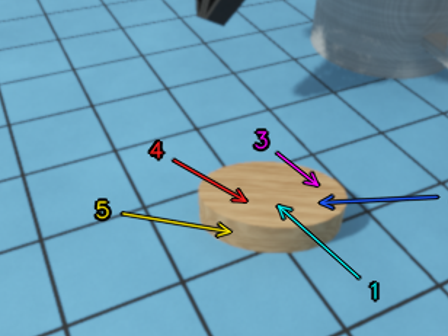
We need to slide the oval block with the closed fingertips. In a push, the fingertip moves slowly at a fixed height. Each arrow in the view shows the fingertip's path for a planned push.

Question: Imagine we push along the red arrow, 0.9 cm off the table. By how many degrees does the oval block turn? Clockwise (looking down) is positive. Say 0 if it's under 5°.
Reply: -8
